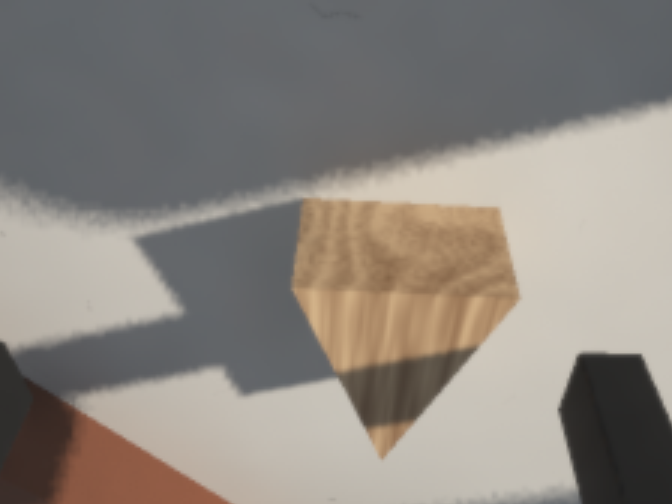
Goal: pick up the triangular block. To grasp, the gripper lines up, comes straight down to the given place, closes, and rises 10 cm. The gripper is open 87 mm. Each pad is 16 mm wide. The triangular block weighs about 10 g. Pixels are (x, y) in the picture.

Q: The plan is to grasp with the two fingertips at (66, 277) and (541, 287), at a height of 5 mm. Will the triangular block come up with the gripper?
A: Yes.
